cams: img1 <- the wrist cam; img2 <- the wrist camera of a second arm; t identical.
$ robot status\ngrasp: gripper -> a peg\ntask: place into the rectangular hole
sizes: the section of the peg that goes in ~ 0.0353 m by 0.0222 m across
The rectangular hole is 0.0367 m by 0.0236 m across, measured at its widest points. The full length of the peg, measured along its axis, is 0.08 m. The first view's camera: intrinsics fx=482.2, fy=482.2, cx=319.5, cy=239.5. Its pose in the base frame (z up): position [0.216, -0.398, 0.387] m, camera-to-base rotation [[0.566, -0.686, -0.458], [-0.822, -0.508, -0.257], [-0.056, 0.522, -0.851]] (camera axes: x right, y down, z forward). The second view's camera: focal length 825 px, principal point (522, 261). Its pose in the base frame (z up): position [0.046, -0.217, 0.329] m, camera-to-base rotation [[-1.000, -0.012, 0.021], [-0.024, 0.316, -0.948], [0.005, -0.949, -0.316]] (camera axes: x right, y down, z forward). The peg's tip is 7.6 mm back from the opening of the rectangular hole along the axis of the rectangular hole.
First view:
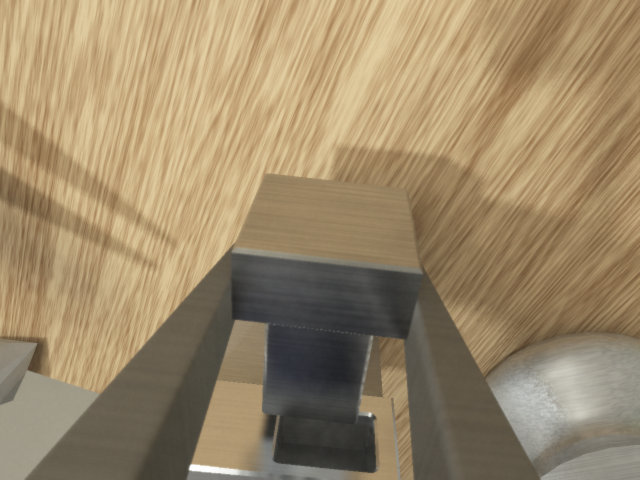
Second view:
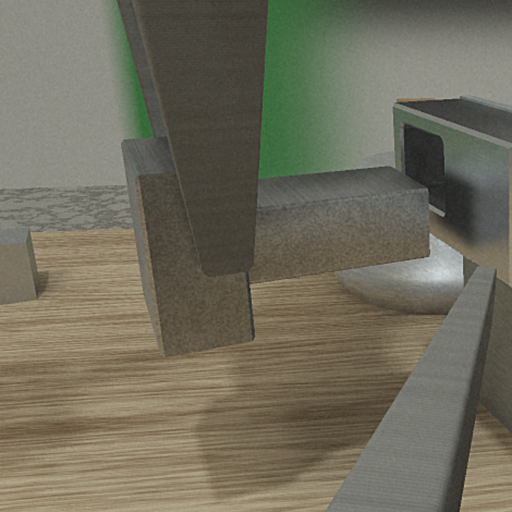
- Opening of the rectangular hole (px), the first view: (326, 436)
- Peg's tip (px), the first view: (311, 395)
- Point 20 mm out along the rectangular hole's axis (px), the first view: (331, 400)
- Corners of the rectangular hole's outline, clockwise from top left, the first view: (281, 405), (374, 415), (377, 471), (272, 460)
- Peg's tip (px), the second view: (408, 209)
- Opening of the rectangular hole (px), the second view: (421, 167)
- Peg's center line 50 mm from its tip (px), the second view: (248, 229)
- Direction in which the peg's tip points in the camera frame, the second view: [0.88, -0.15, 0.45]
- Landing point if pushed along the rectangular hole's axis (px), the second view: (430, 207)
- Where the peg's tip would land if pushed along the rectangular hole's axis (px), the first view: (310, 408)

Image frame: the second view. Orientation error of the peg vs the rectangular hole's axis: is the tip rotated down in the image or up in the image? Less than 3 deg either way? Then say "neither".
neither

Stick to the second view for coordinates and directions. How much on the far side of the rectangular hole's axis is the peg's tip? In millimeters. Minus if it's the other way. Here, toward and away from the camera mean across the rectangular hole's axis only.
-3.8

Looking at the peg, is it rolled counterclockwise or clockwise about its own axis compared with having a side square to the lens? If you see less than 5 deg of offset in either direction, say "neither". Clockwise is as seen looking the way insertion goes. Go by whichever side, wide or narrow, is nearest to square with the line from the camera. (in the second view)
Clockwise

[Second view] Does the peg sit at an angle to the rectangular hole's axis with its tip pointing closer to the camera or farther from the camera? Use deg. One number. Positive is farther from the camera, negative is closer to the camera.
0
